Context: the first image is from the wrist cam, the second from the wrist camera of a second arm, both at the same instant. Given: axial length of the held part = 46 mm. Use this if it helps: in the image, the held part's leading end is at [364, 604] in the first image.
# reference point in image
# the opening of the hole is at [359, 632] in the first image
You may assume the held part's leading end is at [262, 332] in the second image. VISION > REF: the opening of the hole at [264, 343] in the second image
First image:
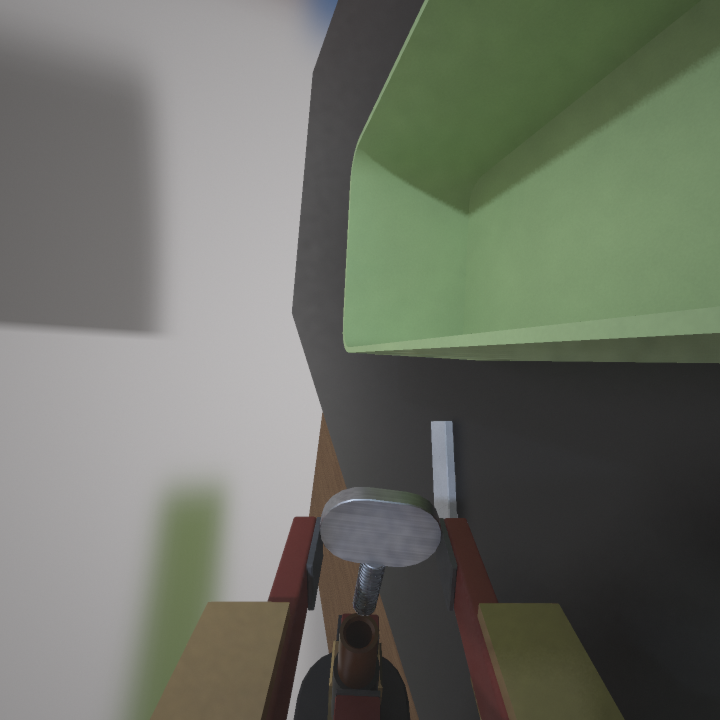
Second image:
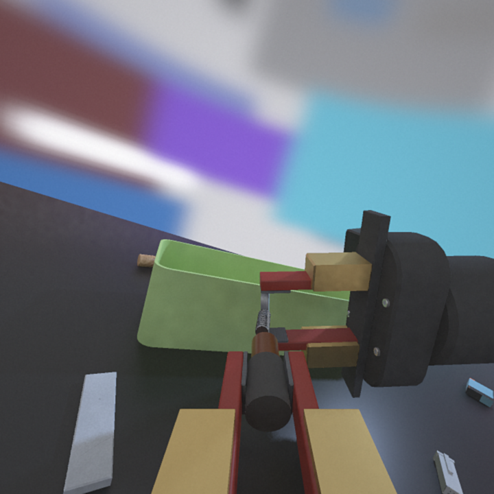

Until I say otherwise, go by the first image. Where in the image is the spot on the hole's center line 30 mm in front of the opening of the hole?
[364, 560]

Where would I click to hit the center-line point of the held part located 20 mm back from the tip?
[373, 561]

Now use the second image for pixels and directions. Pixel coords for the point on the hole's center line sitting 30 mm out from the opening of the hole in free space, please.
[263, 312]

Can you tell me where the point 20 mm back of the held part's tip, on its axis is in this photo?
[264, 315]

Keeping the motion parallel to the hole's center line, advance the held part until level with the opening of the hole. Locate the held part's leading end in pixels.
[262, 345]

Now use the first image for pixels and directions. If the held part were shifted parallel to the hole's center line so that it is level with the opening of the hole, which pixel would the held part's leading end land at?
[362, 628]

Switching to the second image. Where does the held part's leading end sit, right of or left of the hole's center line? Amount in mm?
1 mm left

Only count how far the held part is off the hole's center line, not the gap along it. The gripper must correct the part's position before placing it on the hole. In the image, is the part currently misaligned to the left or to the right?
To the left

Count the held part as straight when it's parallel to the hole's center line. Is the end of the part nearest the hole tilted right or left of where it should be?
left

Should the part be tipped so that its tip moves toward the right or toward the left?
Its tip should move toward the right.

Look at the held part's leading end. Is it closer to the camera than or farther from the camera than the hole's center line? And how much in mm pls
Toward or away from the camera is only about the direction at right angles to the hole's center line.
1 mm farther

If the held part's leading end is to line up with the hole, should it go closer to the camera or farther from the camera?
closer

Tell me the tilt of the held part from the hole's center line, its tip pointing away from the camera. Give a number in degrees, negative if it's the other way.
-5

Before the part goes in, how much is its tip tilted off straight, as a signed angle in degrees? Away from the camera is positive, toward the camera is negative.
-5°

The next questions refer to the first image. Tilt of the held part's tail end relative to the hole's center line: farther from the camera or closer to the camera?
closer
